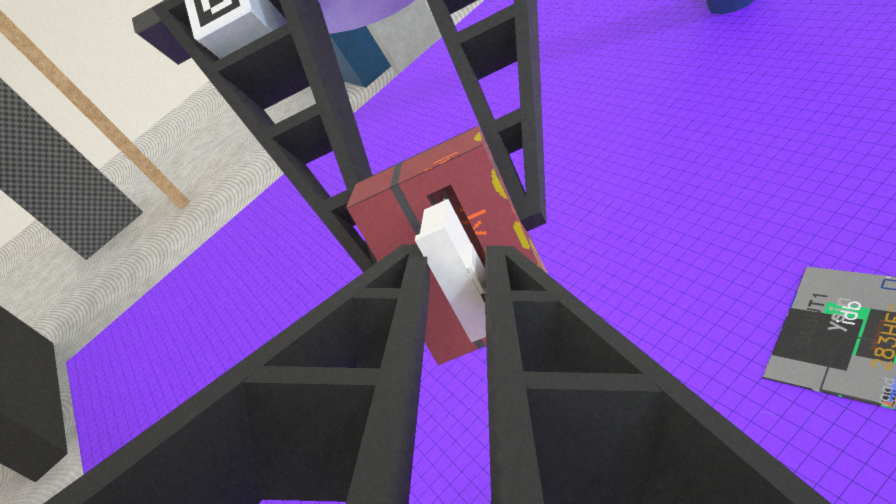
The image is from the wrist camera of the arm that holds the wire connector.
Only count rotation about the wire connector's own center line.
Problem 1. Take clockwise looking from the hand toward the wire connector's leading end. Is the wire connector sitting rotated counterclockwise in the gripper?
yes
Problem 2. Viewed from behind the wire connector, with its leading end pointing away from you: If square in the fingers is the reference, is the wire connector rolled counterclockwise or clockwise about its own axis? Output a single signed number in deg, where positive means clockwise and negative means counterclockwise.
-26
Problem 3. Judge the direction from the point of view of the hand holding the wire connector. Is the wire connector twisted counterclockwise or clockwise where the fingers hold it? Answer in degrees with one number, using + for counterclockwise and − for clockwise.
26
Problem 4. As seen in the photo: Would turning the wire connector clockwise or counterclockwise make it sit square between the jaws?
clockwise
